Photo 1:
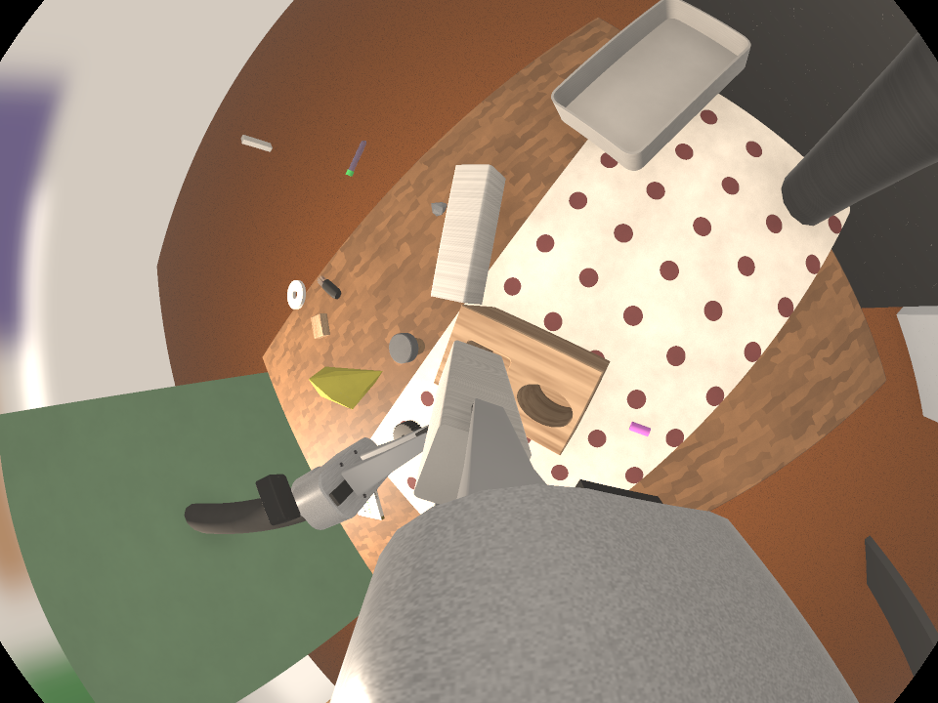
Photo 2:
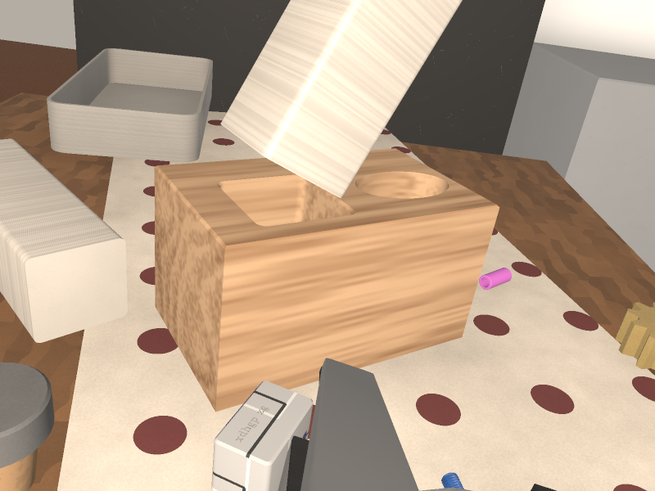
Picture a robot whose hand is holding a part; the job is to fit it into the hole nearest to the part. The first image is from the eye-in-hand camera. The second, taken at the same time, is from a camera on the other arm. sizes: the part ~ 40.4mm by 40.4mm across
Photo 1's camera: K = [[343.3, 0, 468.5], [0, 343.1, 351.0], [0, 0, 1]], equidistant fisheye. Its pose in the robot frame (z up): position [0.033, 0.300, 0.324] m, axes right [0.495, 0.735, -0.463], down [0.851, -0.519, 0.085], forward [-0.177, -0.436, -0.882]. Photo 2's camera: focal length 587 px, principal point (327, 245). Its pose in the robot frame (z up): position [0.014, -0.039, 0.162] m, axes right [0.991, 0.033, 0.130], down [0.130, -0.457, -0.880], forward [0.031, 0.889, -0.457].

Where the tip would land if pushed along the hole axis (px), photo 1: (478, 368)
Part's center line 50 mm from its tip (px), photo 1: (470, 396)
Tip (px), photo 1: (470, 371)
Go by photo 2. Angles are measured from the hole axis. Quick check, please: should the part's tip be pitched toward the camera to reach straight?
No
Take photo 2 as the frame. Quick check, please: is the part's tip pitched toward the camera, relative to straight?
Yes
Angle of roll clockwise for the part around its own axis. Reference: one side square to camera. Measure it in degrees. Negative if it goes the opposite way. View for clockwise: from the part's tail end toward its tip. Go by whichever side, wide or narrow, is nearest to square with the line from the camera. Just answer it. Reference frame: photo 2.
-34
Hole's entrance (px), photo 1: (480, 371)
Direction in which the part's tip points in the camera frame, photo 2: [-0.52, 0.84, 0.14]
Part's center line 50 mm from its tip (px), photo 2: (349, 44)
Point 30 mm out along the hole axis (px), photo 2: (293, 123)
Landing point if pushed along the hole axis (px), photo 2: (277, 196)
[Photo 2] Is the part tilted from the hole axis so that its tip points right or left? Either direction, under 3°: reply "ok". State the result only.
Left
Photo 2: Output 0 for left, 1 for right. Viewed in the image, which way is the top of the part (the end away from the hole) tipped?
1
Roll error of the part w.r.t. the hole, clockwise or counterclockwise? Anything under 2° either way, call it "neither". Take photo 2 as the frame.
neither
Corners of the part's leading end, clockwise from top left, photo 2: (218, 122), (293, 164), (344, 200), (264, 157)
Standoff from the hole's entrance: 14.9 mm
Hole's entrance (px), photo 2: (285, 197)
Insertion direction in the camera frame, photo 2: [-0.13, 0.88, 0.46]
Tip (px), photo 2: (280, 161)
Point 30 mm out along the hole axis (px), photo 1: (463, 377)
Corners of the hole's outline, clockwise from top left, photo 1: (469, 339), (511, 360), (492, 404), (453, 381)
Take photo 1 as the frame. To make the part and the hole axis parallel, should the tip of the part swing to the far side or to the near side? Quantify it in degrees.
Near side, 23°
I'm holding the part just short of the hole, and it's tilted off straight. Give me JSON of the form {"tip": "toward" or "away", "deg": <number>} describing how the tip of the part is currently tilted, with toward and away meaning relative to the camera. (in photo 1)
{"tip": "away", "deg": 23}
